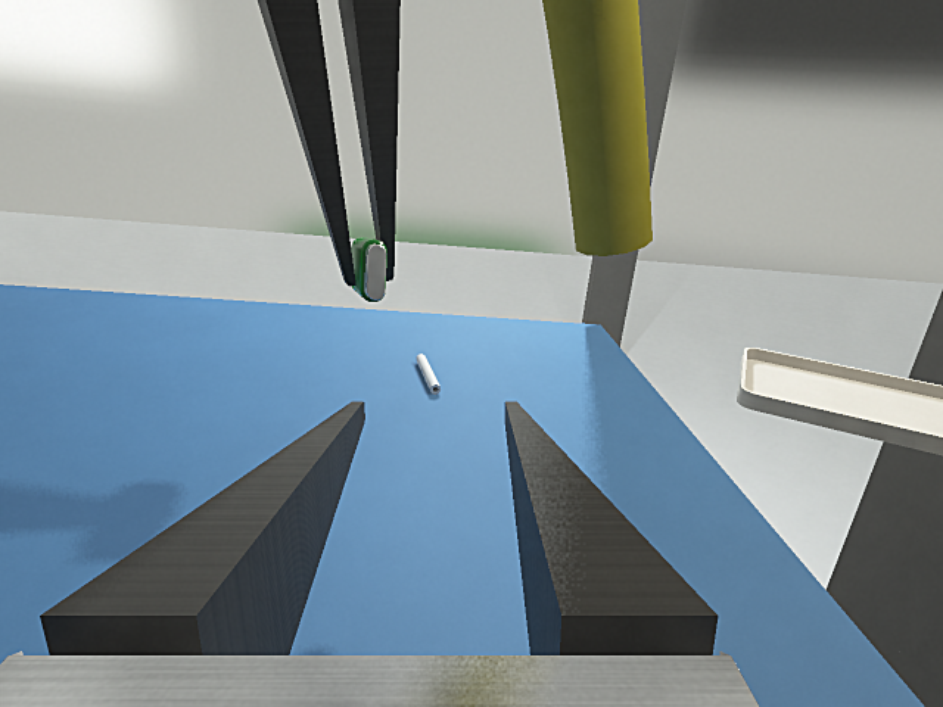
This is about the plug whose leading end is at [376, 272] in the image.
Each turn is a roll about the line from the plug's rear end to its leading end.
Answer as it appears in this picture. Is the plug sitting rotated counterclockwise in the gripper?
No
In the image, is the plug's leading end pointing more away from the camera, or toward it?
Toward
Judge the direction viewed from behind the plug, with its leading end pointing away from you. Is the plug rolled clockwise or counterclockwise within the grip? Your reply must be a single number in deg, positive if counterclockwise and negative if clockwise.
10
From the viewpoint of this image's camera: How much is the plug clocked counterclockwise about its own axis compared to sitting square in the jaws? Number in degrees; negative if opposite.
-10
